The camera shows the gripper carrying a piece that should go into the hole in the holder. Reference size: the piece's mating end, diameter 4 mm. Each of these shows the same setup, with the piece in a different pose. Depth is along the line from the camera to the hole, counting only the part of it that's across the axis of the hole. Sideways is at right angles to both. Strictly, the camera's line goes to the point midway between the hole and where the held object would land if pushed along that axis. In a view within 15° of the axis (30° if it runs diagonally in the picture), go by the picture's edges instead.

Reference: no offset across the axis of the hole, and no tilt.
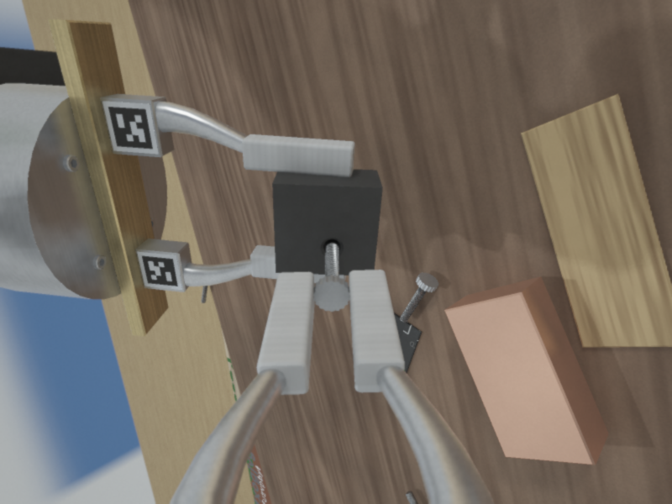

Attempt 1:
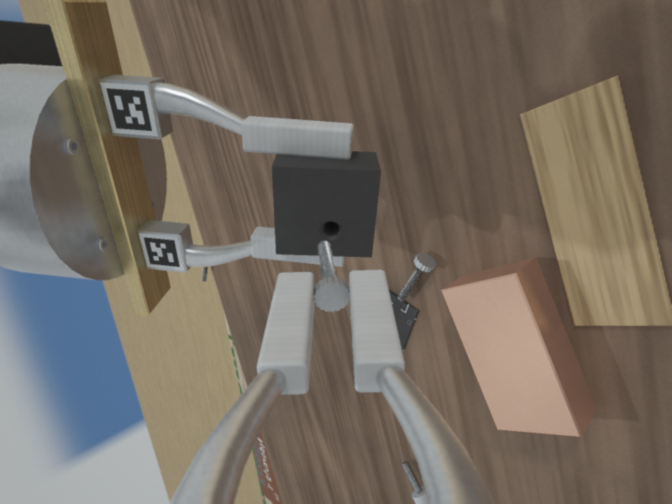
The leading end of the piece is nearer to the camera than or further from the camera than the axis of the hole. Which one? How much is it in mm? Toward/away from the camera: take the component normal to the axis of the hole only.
further, 2.8 mm
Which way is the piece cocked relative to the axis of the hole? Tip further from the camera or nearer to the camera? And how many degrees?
further, 1°
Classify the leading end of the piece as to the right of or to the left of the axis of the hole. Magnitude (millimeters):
left, 2.1 mm
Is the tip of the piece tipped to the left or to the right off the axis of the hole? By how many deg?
left, 6°

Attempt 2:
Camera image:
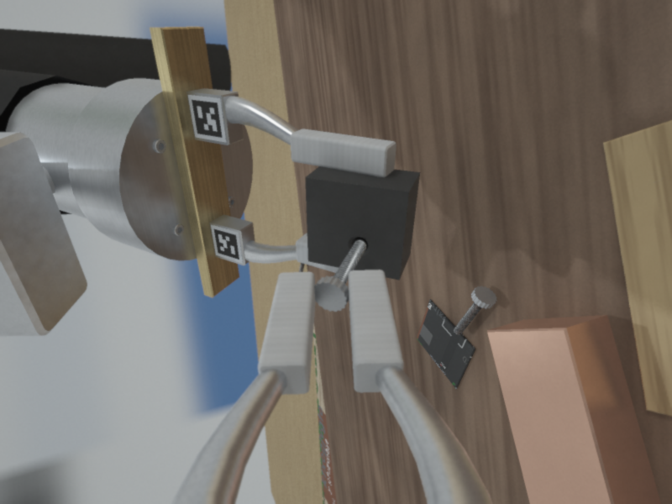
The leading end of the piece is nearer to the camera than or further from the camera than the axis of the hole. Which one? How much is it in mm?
nearer, 2.5 mm
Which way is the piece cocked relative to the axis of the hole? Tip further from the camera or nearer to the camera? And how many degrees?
nearer, 3°
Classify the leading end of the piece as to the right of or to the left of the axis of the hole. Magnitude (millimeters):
right, 0.3 mm

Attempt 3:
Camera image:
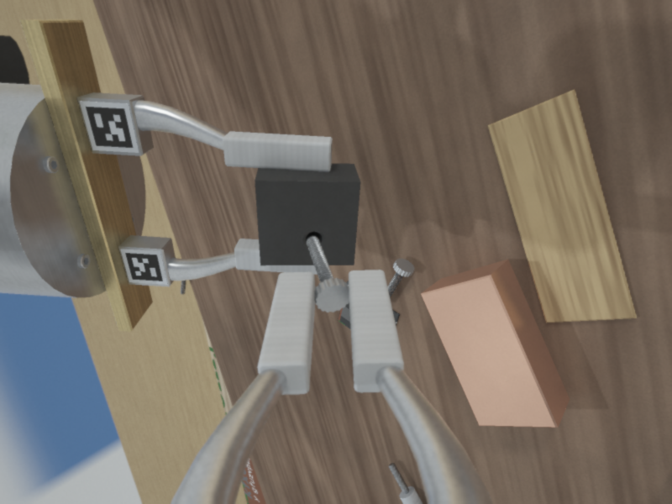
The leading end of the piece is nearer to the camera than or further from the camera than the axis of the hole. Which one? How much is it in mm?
nearer, 3.8 mm
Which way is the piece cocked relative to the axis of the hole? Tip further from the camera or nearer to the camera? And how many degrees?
nearer, 6°
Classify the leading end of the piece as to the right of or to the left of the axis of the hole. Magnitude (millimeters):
left, 0.5 mm
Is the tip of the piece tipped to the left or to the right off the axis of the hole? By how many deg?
left, 10°

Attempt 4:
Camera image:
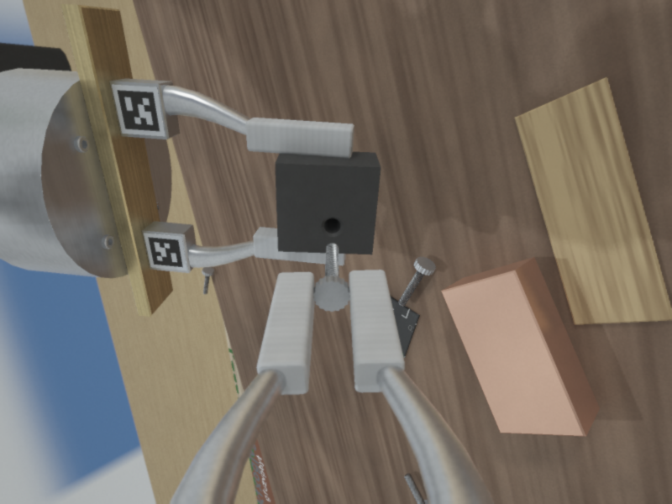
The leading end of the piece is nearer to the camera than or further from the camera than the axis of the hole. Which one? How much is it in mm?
further, 3.8 mm
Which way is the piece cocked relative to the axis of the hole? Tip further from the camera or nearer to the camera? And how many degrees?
0°
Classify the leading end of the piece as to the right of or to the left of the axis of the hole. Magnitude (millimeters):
0.0 mm
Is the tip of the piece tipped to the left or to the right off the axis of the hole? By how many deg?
0°

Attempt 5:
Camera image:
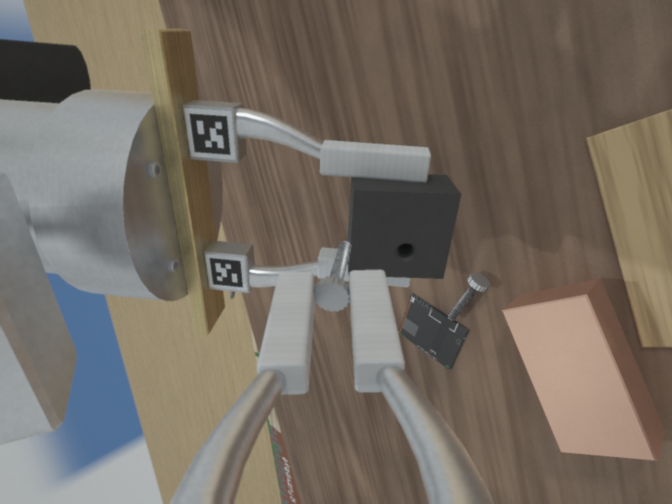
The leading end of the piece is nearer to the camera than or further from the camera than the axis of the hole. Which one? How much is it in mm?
nearer, 7.7 mm
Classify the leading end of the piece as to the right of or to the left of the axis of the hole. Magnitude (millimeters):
left, 18.6 mm
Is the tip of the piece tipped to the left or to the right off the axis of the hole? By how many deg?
right, 9°

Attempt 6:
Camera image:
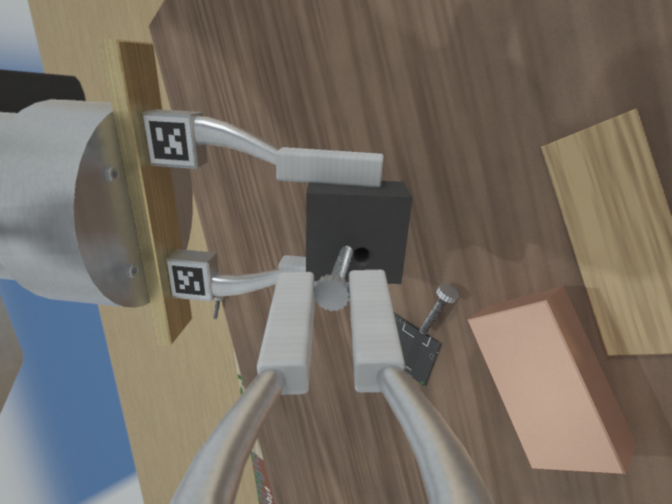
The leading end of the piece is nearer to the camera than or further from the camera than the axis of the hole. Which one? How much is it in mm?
nearer, 3.4 mm
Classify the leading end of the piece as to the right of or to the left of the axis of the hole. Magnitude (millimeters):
left, 4.6 mm
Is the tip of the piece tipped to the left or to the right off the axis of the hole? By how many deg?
right, 10°

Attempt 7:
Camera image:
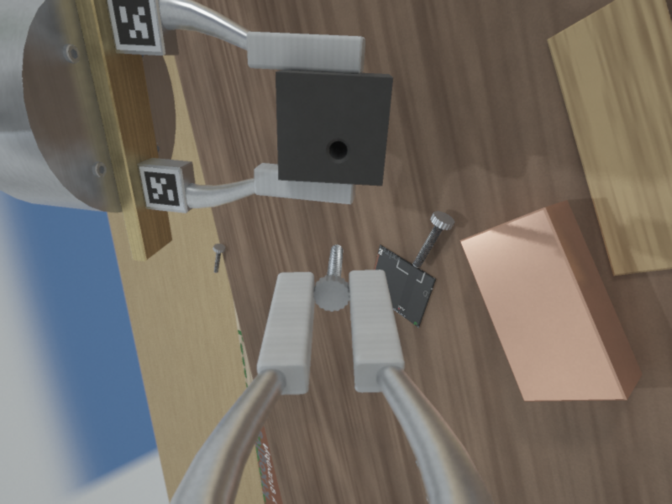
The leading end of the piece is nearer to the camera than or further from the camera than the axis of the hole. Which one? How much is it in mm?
further, 29.3 mm
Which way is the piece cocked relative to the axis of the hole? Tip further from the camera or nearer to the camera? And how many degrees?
0°
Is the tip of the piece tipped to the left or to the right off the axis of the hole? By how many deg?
0°
